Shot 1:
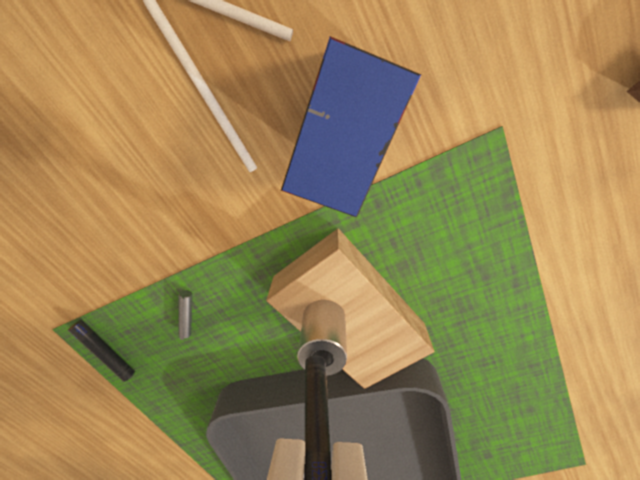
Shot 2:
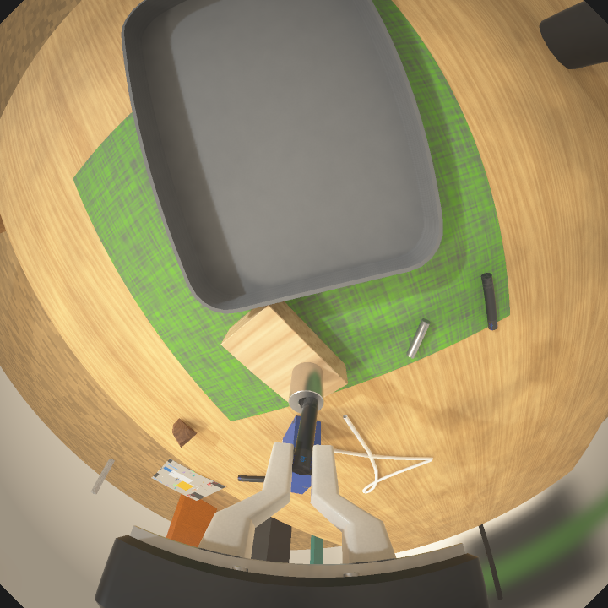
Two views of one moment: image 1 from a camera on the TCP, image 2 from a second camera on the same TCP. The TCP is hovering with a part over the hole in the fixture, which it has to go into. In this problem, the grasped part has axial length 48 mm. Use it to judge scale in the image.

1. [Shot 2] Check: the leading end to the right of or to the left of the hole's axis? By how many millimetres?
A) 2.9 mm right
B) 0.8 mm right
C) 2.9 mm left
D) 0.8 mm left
A

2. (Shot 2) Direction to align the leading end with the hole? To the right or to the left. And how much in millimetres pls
left, 2.9 mm

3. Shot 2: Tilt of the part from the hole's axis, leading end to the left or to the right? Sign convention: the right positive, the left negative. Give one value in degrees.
4

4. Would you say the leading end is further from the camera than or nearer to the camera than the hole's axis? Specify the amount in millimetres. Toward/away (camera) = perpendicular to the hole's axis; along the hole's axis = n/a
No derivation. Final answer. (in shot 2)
nearer, 1.6 mm

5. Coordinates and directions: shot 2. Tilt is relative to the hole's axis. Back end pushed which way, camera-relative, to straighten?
Away from the camera.

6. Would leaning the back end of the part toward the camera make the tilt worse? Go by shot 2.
Yes
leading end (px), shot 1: (315,362)
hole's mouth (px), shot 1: (322,358)
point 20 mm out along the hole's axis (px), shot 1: (320,400)
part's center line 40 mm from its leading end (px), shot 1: (317,465)
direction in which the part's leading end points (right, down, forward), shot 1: [-0.03, -0.51, 0.86]
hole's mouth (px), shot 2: (306,403)
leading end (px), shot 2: (311,402)
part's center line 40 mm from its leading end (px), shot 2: (302,457)
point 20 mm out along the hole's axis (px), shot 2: (304,429)
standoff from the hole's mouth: 0.6 mm
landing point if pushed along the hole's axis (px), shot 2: (311,401)
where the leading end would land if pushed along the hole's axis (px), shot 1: (315,361)

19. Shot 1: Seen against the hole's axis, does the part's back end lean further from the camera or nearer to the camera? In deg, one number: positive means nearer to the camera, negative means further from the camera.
-4

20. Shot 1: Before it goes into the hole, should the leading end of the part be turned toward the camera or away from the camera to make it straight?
away

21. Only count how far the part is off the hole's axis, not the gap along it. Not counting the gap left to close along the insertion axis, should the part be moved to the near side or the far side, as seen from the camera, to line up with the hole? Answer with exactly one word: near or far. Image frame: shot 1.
near

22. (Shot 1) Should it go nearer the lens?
Yes
